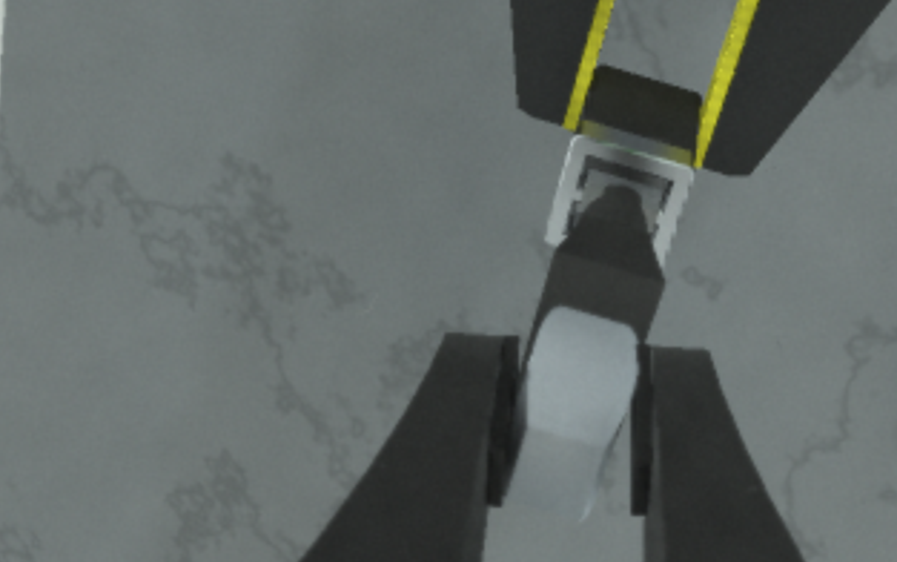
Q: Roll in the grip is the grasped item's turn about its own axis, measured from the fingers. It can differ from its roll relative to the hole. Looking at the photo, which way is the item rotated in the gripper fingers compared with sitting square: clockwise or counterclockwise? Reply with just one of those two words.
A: clockwise

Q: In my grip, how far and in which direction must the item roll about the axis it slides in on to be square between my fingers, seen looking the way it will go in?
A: 12° counterclockwise
